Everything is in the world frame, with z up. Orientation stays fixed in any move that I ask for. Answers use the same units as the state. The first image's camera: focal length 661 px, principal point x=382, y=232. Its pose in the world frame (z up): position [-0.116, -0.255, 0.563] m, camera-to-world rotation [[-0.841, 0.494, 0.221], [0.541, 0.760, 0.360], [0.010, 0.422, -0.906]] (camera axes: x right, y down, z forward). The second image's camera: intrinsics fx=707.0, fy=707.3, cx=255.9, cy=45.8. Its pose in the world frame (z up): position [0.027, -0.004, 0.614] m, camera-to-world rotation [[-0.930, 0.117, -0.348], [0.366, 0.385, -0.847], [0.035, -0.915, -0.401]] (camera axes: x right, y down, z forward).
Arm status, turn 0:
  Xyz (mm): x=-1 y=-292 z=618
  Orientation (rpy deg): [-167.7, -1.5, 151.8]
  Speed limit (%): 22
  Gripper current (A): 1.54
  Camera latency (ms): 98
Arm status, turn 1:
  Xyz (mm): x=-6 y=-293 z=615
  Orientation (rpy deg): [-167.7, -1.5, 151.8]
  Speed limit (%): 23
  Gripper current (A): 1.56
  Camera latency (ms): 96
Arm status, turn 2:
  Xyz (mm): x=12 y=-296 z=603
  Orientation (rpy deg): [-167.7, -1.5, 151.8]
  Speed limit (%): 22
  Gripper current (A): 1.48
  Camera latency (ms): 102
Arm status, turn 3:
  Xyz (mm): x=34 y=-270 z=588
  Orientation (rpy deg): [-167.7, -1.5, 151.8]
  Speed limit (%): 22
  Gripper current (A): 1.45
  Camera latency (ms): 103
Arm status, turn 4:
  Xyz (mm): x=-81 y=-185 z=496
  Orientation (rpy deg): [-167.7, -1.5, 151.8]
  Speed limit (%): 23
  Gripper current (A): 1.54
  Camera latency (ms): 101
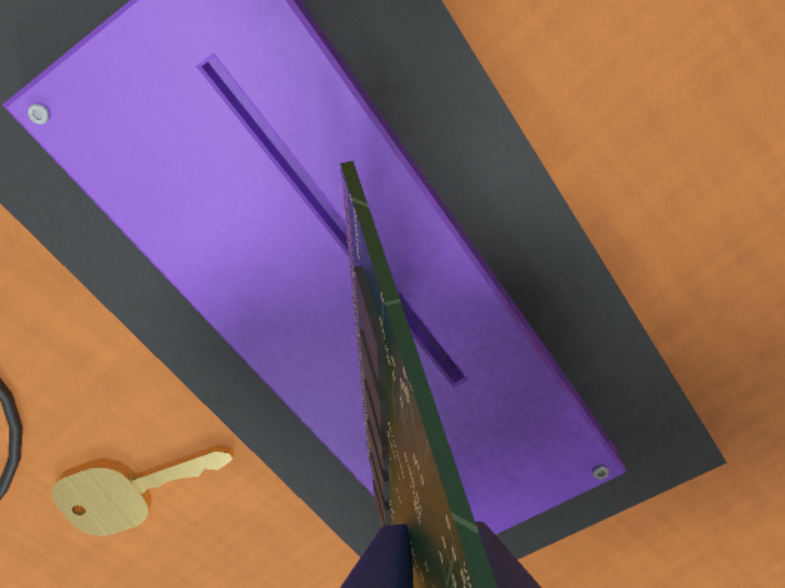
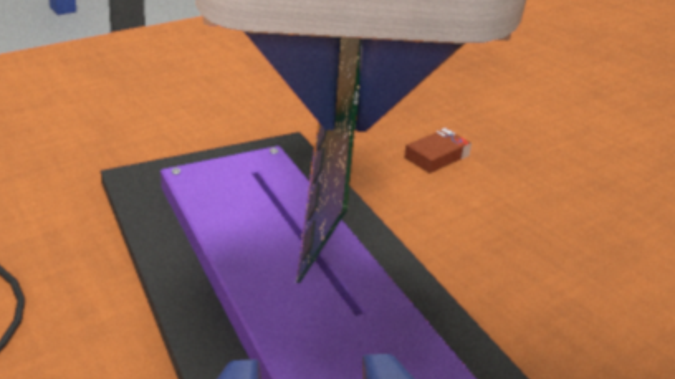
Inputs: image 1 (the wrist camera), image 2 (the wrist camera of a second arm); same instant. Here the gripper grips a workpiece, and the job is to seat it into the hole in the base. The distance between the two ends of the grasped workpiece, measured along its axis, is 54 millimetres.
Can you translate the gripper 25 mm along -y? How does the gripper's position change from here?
x=0 y=-25 z=0
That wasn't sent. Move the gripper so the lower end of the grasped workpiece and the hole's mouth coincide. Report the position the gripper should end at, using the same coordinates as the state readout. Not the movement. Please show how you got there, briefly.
Now at x=-81 y=-185 z=496
Move by x=1 y=-6 z=-34
x: -81 + 1 = -80
y: -185 - 6 = -191
z: 496 - 34 = 462
Answer: x=-80 y=-191 z=462
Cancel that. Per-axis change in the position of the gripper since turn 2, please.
x=-93 y=111 z=-107
